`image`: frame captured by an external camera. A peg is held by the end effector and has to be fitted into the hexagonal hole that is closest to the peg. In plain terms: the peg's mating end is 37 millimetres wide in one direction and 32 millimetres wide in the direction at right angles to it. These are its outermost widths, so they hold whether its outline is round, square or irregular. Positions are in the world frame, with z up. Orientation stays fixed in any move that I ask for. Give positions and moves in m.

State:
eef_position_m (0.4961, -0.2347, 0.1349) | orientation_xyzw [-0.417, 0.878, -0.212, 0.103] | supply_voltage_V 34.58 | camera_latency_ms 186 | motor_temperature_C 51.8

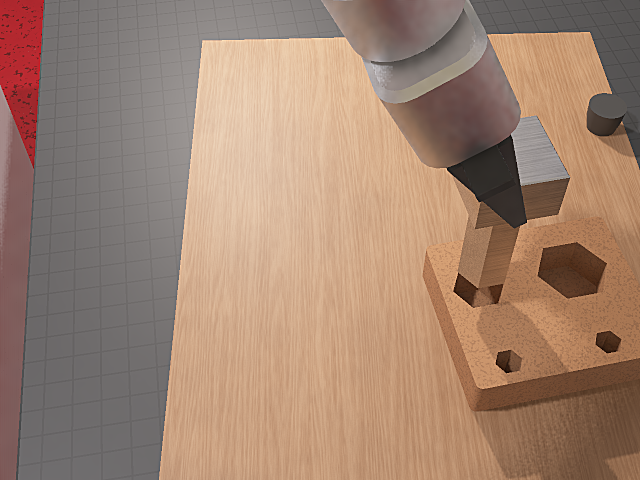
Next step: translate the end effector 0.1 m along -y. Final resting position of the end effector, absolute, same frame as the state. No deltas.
(0.4961, -0.3347, 0.1349)
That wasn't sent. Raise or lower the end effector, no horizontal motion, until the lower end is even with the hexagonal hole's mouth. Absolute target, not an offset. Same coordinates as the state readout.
(0.4961, -0.2347, 0.1122)
